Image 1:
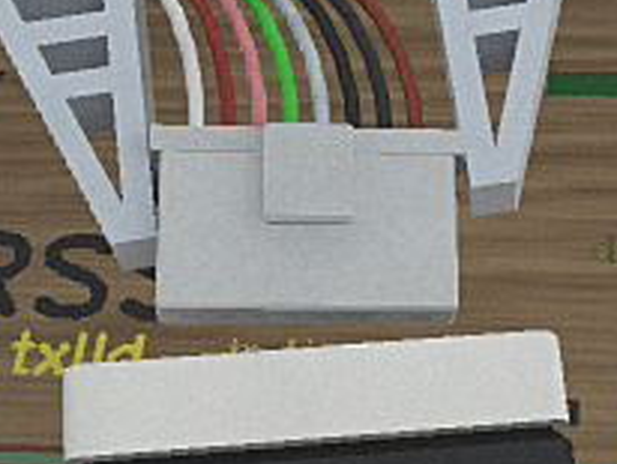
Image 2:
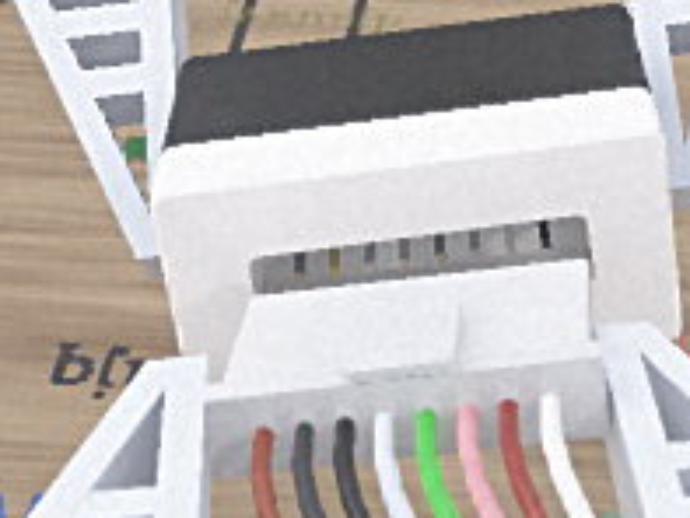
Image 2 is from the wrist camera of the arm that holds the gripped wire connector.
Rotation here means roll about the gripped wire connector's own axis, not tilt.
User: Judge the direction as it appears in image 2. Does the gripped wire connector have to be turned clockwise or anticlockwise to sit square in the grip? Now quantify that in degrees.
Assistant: Clockwise, 6 degrees
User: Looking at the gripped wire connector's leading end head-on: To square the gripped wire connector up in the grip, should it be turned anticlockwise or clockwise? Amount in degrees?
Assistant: Anticlockwise, 6 degrees
